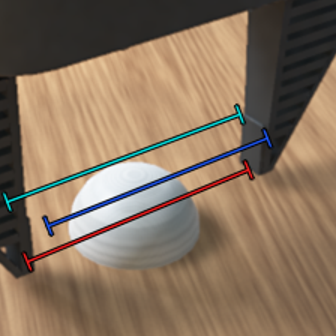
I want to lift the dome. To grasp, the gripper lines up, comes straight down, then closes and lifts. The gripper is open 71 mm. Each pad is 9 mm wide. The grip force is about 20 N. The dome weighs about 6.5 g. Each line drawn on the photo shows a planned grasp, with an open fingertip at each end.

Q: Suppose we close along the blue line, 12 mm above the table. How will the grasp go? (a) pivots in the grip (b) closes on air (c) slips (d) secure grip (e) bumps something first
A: c
